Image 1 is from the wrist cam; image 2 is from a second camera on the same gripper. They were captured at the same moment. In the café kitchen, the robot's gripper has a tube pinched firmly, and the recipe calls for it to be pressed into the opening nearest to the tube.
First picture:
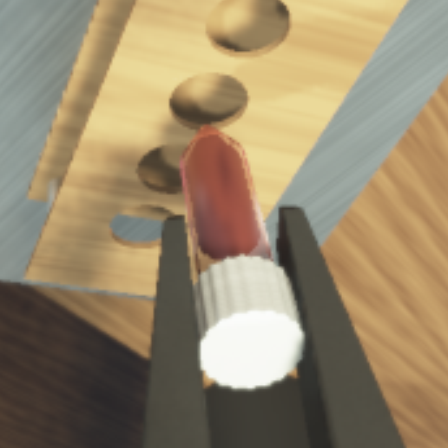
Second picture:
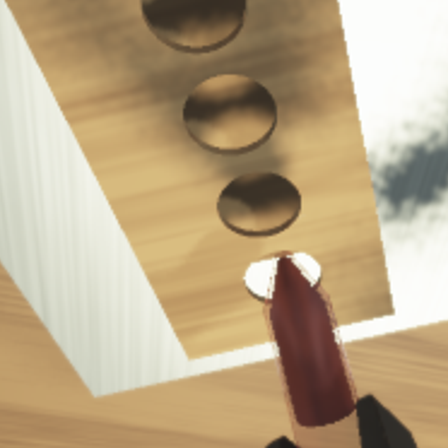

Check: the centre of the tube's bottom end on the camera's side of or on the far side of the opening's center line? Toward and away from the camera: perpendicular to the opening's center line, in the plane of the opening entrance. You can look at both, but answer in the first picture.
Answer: Camera's side
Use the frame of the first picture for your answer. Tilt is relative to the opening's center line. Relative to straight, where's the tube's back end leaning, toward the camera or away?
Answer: It's leaning toward the camera.
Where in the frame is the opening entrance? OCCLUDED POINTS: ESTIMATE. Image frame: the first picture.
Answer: [208, 102]
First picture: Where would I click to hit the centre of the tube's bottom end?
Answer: [207, 131]
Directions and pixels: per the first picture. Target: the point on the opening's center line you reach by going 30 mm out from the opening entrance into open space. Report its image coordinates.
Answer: [231, 251]
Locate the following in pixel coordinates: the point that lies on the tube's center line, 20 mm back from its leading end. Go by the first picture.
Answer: [223, 210]
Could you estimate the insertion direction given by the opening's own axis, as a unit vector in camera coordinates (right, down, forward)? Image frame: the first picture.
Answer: [-0.12, -0.75, 0.65]
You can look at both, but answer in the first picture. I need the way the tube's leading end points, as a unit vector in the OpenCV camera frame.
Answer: [-0.13, -0.58, 0.81]
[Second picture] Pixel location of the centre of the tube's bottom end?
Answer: [282, 255]
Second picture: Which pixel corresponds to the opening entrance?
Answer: [259, 206]
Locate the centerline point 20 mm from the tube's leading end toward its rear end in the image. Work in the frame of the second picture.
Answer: [315, 376]
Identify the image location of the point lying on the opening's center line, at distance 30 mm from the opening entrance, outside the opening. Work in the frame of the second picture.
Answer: [280, 361]
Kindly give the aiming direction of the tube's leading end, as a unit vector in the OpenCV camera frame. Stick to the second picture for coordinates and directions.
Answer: [-0.25, -0.88, 0.40]
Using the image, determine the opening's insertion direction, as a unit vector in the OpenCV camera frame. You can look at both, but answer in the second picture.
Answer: [-0.14, -0.80, 0.59]
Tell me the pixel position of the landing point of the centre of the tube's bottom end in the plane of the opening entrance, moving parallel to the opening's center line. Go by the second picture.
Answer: [276, 213]
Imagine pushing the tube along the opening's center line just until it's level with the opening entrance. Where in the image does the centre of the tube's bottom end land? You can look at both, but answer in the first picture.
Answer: [201, 90]
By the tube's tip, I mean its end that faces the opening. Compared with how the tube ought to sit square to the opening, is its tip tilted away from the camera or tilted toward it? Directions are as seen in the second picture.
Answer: Toward it
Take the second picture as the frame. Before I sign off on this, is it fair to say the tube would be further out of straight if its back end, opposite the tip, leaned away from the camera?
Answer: Yes
